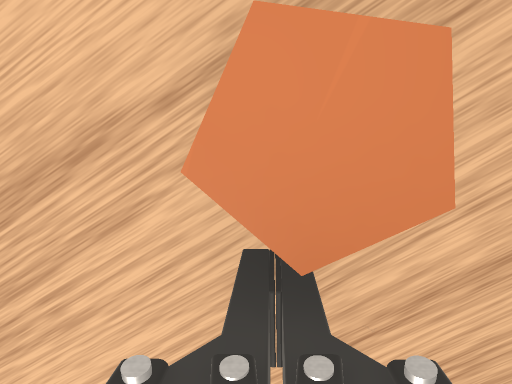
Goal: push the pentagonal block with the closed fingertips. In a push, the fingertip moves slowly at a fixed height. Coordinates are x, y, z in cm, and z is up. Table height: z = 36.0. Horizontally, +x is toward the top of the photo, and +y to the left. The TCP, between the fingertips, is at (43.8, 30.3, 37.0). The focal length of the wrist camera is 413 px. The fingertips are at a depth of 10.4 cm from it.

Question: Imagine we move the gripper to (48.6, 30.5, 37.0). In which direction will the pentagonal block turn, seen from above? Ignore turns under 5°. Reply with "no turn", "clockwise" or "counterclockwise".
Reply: clockwise
